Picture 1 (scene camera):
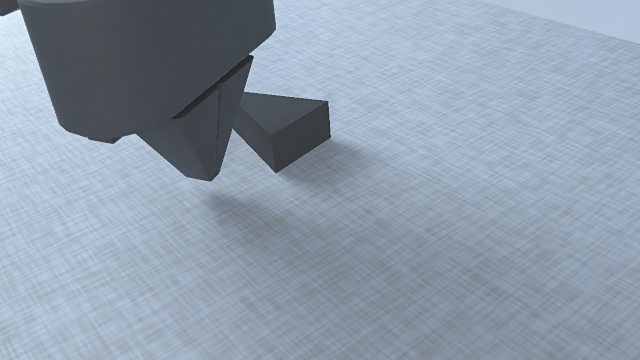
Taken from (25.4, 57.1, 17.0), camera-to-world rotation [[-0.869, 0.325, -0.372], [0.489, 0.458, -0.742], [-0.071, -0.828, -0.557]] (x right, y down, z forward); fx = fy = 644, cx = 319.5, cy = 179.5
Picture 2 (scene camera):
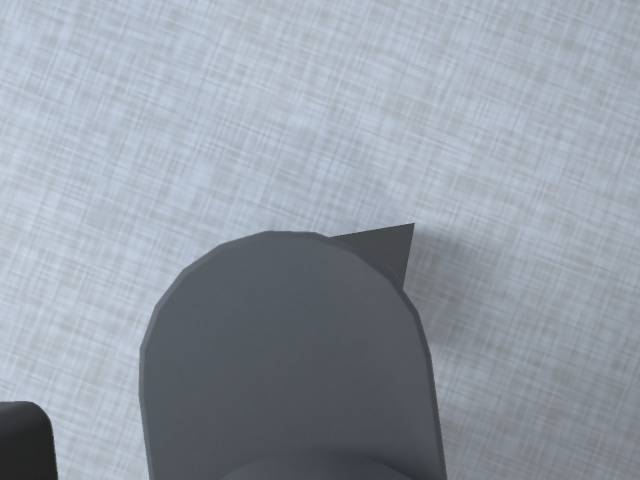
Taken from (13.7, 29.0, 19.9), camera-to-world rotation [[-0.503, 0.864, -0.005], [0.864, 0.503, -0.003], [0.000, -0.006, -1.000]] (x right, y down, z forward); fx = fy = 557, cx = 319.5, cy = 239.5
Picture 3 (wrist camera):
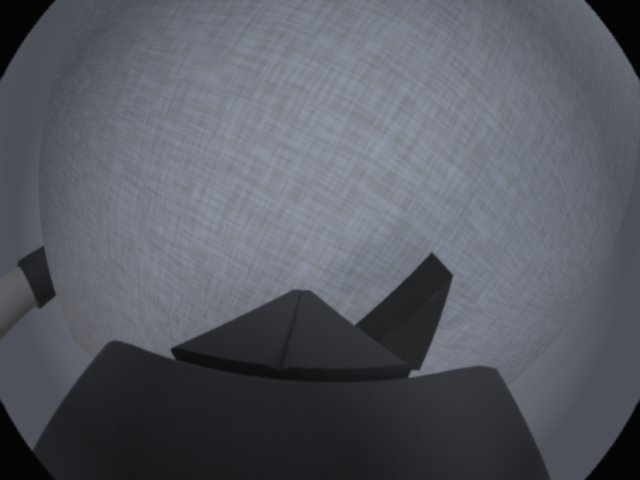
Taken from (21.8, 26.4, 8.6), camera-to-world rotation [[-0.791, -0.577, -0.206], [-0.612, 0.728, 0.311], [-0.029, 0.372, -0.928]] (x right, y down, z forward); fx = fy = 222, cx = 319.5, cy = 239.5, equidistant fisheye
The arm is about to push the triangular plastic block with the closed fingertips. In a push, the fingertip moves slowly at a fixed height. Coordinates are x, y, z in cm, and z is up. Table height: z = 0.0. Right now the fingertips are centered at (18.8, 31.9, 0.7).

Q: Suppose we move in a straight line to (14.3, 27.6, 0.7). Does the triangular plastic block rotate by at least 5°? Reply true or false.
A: true
